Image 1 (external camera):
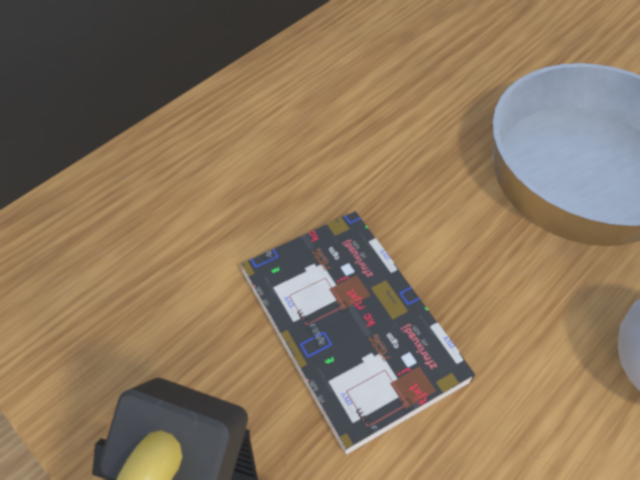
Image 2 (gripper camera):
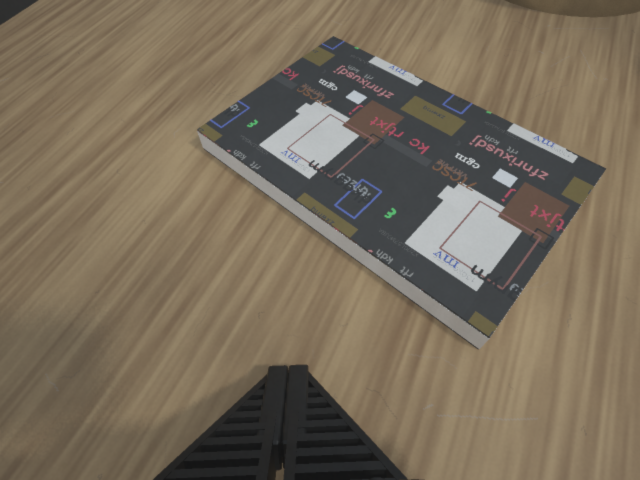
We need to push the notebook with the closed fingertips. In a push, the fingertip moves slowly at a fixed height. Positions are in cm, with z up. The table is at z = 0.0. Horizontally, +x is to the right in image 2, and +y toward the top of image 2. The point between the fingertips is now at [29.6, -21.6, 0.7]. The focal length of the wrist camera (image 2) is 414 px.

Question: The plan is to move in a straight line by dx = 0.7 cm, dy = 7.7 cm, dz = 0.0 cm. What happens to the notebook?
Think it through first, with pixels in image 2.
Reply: The push goes from [289, 376] to [316, 169].
In image 2, it goes mostly up.
The center of mass is at [389, 158].
The push's line passes left of the center of mass.
Pushing up, left of the center of mass, turns it clockwise.
Answer: It slides, and turns clockwise by about 15° (seen from above).

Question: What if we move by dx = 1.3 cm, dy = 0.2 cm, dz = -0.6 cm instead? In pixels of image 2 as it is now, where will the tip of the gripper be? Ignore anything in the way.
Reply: [334, 375]
